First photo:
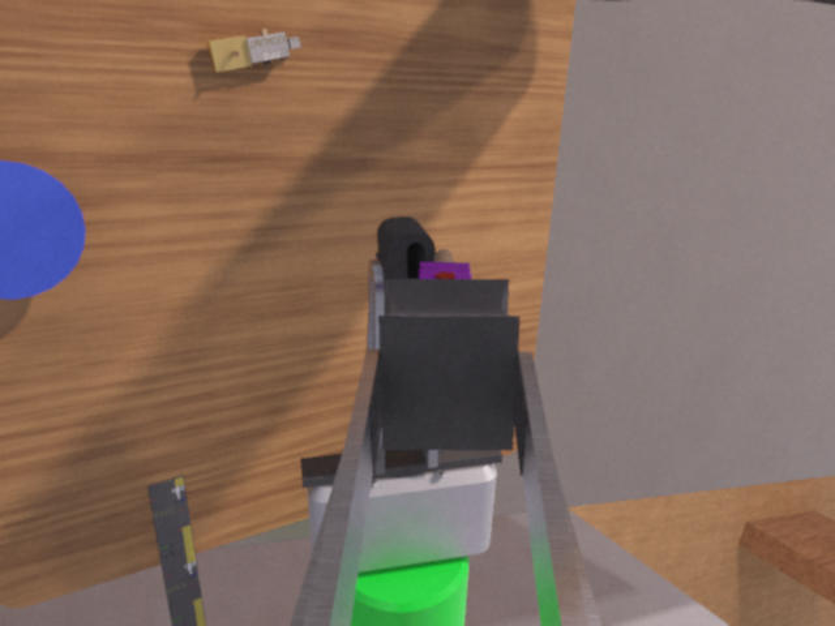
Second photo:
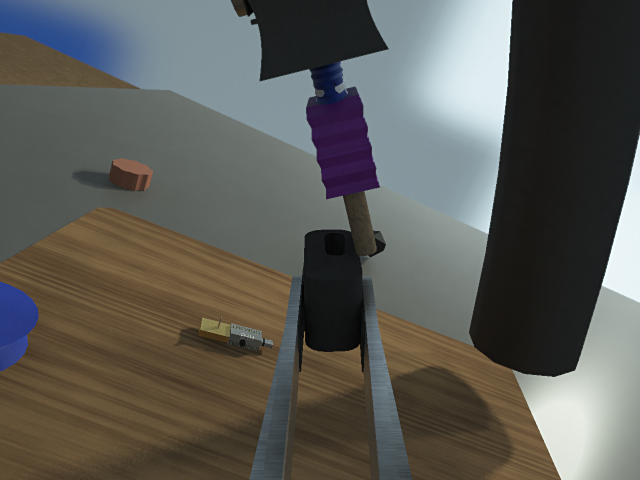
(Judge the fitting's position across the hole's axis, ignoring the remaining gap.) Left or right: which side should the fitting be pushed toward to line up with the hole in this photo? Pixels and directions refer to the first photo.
left
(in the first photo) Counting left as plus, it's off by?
-11.1 mm
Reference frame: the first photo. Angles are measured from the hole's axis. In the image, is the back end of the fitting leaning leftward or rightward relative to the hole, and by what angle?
Leftward, 13°
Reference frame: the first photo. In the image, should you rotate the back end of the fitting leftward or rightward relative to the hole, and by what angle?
Rightward, 13°
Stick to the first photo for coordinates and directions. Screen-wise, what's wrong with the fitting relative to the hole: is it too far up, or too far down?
It's too far down on the screen.
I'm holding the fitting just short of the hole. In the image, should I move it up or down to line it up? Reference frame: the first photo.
up
